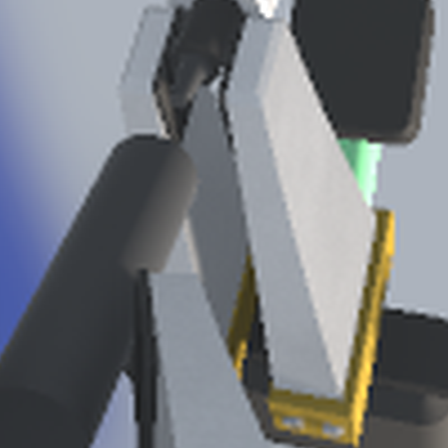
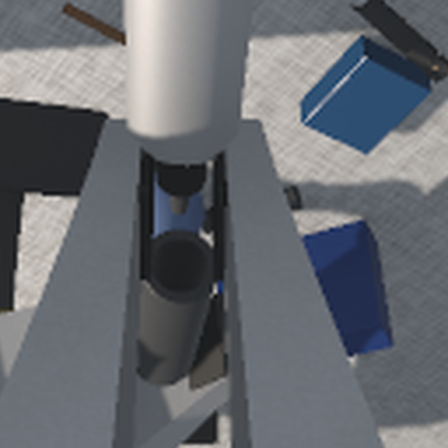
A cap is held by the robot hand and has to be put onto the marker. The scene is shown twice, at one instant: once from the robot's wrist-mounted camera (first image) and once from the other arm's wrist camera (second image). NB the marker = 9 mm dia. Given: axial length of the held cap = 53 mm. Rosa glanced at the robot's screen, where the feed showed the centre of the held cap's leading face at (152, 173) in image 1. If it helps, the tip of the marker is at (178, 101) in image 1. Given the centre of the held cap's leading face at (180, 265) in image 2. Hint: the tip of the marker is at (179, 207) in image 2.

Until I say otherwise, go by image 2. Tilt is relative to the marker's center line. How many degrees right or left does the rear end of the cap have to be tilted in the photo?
3° right.
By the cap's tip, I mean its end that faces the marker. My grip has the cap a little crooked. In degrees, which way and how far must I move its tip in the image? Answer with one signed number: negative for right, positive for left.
3°
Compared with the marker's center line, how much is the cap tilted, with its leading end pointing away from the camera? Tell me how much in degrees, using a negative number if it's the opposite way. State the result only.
-9
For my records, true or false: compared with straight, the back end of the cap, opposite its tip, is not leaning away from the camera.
False
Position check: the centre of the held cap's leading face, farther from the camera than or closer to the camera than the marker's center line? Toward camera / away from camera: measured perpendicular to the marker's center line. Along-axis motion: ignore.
closer
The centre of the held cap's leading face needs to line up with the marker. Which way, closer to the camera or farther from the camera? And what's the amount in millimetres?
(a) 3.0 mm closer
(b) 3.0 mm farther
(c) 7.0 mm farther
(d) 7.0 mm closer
b
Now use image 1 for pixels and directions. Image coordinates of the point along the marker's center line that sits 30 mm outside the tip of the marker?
(116, 240)
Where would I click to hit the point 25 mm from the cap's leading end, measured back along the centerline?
(102, 278)
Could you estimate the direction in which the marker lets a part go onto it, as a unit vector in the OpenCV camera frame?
[0.33, -0.62, 0.71]
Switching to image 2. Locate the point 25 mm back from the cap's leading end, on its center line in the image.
(170, 312)
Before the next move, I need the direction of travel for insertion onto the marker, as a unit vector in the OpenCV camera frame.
[0.01, -0.70, -0.72]
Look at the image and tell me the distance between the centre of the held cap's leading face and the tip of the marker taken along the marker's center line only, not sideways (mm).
13.0
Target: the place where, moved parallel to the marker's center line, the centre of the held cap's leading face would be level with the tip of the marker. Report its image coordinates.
(182, 224)
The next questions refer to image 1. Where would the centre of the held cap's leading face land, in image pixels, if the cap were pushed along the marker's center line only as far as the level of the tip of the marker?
(177, 117)
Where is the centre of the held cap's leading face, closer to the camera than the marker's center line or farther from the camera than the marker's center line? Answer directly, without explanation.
farther
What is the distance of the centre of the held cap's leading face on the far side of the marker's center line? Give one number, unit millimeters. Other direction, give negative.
+3.0
